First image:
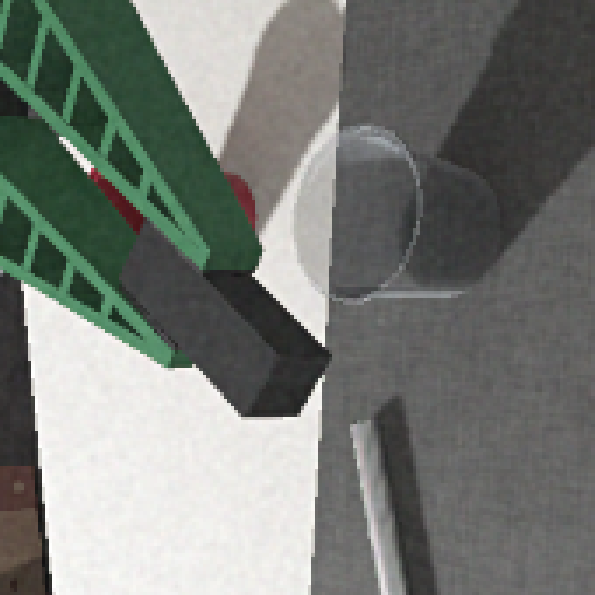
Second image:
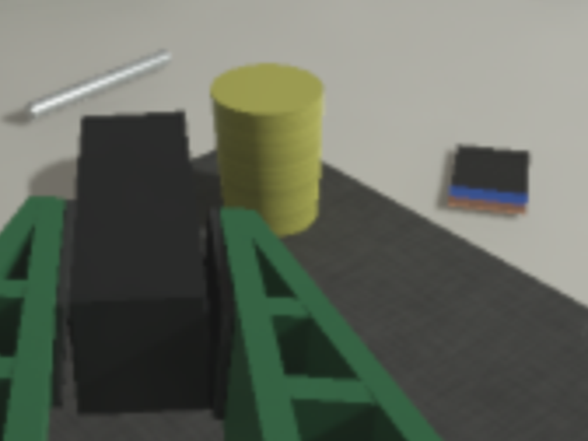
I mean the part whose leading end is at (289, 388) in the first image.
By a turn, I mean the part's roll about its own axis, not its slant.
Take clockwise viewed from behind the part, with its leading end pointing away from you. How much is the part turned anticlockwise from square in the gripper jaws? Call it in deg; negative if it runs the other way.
7.6

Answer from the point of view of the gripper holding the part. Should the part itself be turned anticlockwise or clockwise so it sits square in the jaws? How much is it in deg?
Clockwise, 7.6°

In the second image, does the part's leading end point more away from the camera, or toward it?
Away

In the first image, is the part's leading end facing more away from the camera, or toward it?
Toward

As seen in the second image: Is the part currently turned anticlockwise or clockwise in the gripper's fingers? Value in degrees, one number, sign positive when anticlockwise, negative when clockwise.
7.6
